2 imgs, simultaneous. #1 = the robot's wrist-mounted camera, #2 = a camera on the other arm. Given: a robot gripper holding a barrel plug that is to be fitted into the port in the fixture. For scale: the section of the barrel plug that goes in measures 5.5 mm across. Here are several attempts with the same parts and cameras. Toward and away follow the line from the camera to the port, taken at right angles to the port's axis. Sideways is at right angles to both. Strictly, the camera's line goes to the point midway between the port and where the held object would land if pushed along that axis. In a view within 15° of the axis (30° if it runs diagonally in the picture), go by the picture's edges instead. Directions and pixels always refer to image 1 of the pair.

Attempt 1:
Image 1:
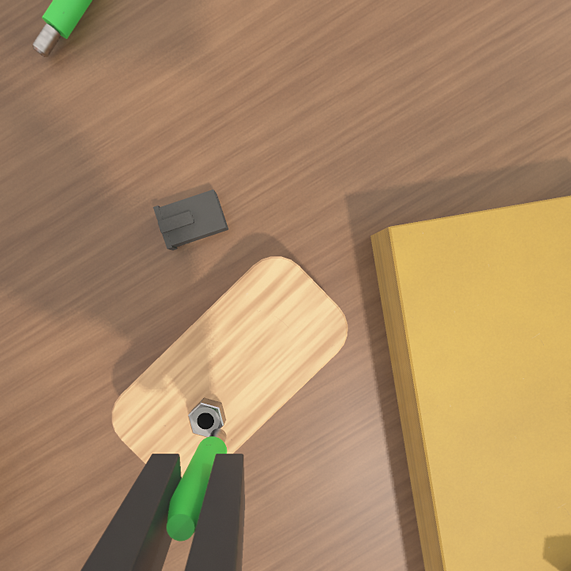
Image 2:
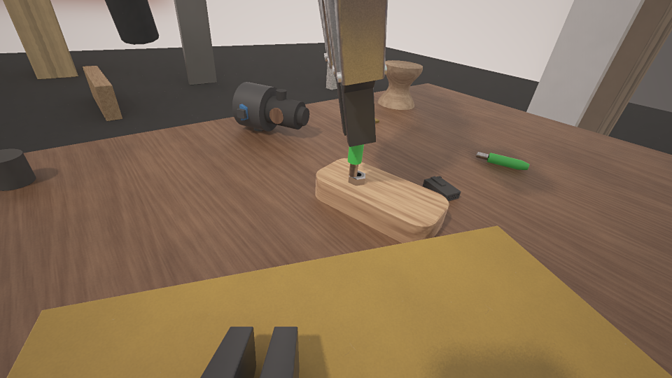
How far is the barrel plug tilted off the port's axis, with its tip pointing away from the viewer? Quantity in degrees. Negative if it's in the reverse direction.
0
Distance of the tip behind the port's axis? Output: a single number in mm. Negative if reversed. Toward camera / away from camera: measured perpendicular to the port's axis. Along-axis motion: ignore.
1.9
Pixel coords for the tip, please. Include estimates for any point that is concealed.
(218, 435)
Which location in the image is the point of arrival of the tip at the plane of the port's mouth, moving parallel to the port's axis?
(219, 433)
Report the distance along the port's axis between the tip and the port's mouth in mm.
1.5 mm

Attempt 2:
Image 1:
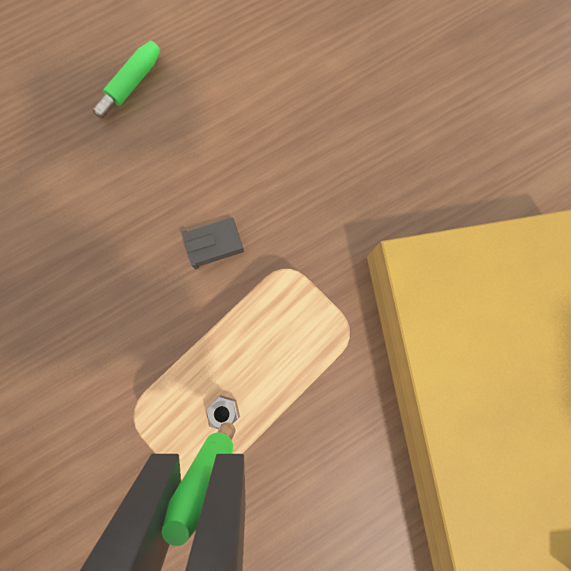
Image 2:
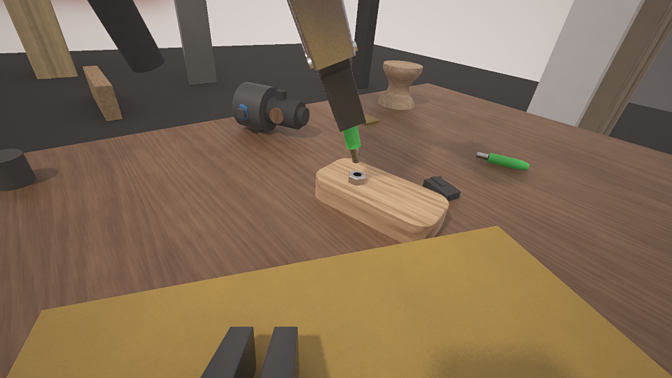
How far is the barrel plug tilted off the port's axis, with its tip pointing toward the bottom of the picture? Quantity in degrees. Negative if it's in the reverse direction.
-16
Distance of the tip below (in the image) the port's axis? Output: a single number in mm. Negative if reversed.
2.7
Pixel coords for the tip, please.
(228, 428)
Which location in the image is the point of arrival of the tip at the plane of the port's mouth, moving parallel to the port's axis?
(232, 422)
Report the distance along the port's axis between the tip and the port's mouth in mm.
11.6 mm

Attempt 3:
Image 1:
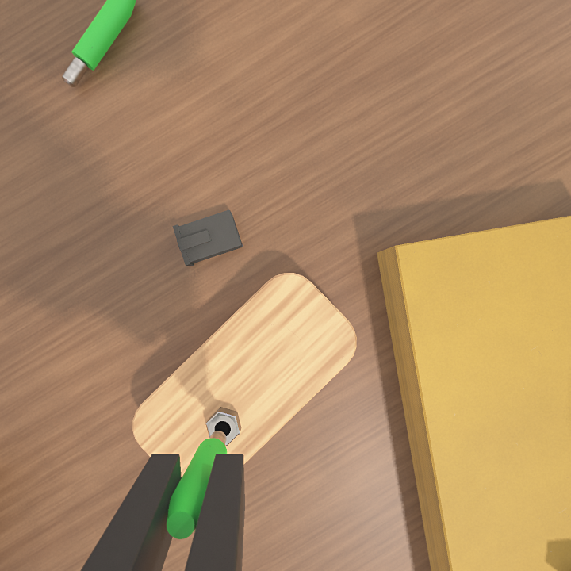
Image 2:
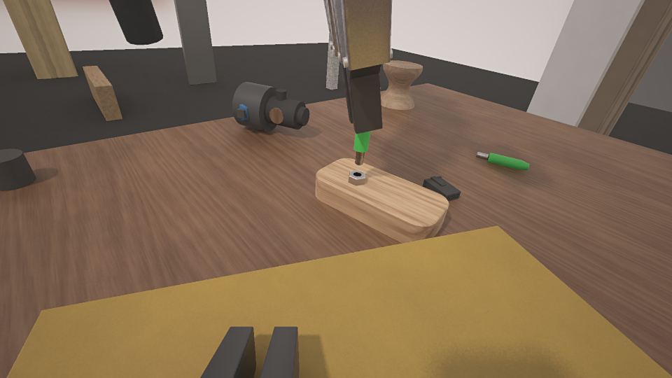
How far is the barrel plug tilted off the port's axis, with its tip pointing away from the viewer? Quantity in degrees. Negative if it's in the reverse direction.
0
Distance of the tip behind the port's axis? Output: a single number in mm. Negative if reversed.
0.0
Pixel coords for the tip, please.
(218, 438)
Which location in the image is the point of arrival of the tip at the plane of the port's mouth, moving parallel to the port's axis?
(222, 429)
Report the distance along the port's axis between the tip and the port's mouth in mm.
7.8 mm
